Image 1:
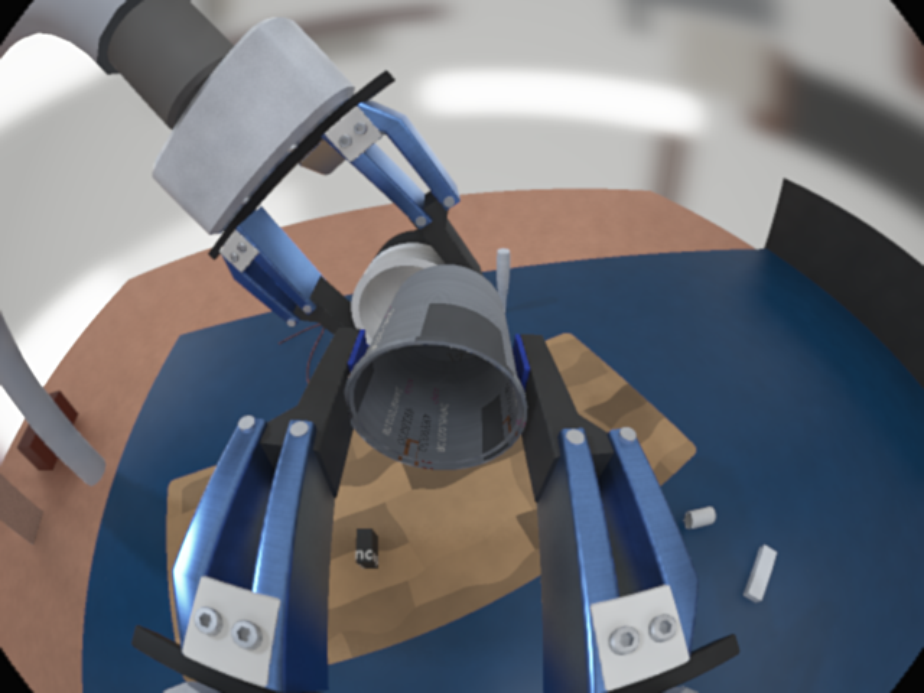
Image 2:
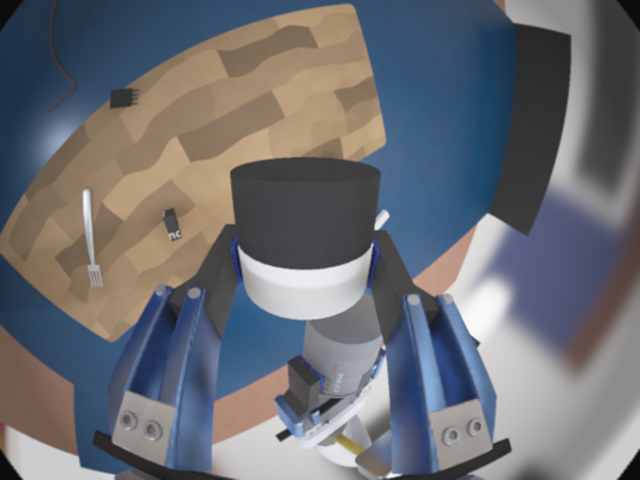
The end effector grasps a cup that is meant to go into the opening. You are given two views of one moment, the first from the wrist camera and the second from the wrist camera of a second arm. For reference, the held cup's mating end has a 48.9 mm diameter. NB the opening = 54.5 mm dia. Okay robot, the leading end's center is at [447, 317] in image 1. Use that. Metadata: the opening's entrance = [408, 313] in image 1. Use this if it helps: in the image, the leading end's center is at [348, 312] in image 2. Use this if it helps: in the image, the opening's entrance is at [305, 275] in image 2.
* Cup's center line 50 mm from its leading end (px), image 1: [436, 397]
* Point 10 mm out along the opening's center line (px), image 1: [406, 323]
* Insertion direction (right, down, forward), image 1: [-0.01, -0.56, 0.83]
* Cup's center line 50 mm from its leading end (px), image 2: [337, 360]
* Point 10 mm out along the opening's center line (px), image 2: [305, 290]
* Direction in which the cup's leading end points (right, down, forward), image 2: [0.08, -0.89, -0.44]
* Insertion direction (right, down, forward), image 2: [0.03, -0.89, -0.45]
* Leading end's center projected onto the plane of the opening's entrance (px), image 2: [353, 274]
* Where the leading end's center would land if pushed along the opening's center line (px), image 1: [448, 290]
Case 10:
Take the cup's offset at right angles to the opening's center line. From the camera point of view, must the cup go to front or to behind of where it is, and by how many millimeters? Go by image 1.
To behind, 17.2 mm
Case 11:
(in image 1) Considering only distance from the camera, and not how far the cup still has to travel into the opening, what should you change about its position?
Move it farther from the camera
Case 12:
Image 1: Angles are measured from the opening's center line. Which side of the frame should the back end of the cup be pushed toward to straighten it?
Right
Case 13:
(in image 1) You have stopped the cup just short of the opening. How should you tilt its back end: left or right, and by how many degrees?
Right, 3°
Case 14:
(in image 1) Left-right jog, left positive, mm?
18.6 mm
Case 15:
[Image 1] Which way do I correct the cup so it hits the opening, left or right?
left
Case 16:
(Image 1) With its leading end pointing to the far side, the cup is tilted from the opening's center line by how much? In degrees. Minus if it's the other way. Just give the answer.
-2
